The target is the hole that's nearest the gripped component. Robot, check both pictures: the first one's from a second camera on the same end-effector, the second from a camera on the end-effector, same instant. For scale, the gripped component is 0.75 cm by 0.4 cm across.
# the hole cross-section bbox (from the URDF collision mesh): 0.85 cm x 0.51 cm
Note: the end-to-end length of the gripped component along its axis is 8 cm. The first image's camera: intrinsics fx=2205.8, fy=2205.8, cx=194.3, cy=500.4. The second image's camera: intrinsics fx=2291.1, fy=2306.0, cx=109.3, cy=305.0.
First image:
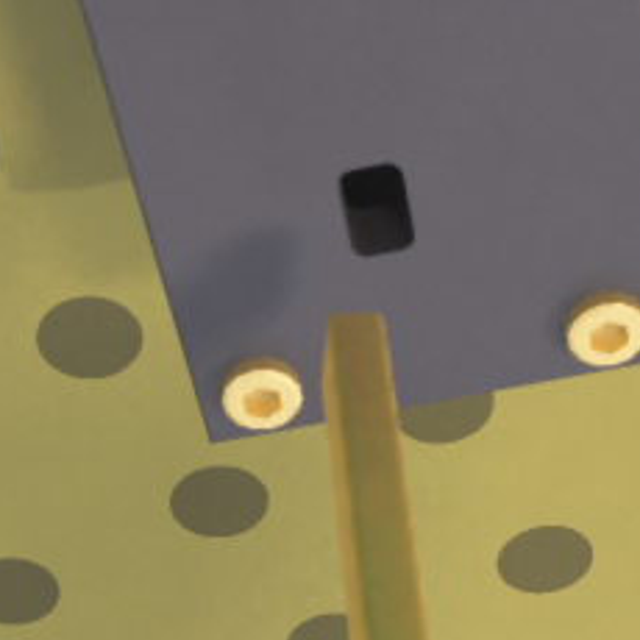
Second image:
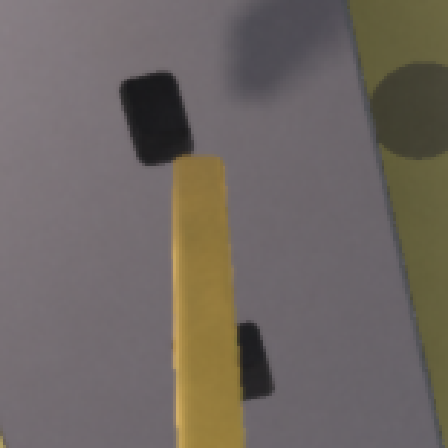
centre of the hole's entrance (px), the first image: (376, 210)
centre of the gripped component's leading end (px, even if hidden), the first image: (351, 349)
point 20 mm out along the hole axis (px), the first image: (401, 378)
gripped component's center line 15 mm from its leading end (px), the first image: (370, 491)
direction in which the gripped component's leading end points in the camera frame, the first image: [-0.03, -0.69, 0.72]
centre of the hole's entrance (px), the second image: (156, 119)
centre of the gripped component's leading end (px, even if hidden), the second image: (198, 196)
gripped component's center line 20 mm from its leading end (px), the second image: (204, 324)
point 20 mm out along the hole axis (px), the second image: (158, 229)
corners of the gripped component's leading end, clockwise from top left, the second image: (178, 158), (219, 158), (217, 233), (177, 233)
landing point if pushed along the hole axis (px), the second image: (193, 111)
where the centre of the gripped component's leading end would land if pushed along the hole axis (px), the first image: (335, 218)

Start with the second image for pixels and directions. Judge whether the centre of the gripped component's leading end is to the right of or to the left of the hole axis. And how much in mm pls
3 mm right

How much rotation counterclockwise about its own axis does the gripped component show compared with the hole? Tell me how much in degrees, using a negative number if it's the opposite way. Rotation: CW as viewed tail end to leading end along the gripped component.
-14

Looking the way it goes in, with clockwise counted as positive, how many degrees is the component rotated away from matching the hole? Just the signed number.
+14

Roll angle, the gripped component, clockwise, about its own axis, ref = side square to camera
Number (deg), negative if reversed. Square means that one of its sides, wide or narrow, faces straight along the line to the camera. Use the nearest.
4

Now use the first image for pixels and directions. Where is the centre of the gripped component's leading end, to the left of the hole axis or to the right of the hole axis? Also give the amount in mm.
3 mm left
